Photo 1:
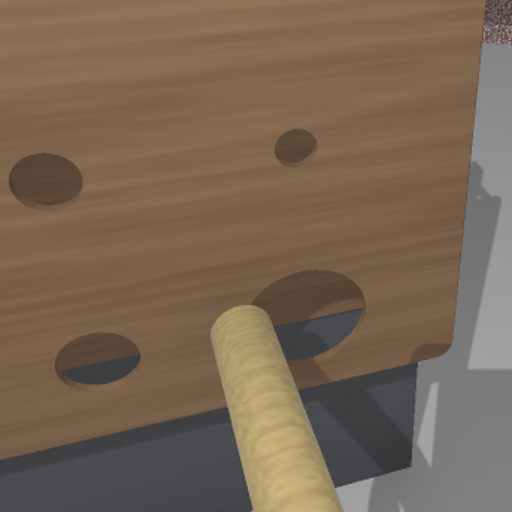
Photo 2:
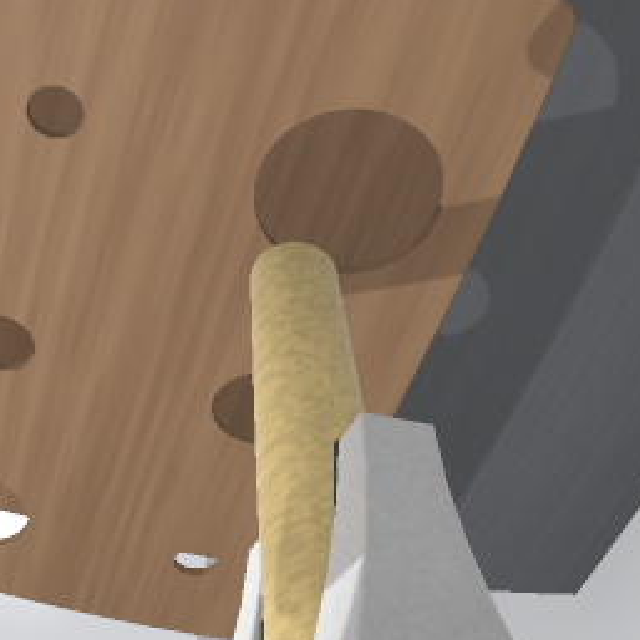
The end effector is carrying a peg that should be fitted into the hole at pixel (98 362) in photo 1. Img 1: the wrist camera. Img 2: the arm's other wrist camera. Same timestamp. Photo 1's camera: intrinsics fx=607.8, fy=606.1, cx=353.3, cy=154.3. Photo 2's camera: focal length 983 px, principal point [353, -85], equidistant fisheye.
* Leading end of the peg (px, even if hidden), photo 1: [239, 325]
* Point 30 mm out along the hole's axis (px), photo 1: [85, 494]
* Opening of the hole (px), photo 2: [262, 409]
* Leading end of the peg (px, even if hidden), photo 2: [293, 274]
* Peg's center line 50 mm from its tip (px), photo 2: [318, 492]
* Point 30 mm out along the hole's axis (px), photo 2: [269, 541]
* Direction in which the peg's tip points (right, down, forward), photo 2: [-0.11, -0.15, 0.98]
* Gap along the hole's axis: 0.18 cm
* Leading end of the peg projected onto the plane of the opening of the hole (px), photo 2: [292, 268]
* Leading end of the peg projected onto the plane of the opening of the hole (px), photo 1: [238, 319]
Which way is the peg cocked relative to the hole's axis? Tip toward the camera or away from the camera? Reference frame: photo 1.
Away
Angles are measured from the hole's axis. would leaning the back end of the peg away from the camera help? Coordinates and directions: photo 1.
yes
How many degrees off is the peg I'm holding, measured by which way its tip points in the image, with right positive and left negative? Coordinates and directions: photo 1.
-5°
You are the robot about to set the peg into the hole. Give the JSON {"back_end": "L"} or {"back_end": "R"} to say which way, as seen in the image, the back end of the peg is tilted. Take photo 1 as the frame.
{"back_end": "R"}
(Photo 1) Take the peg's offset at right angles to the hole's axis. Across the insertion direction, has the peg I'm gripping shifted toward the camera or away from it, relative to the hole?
It has shifted toward the camera.
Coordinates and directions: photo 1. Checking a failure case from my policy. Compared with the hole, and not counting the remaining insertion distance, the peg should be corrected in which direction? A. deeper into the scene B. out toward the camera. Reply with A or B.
A
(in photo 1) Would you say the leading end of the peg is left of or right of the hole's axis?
Right
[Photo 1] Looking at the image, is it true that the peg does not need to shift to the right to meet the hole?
Yes
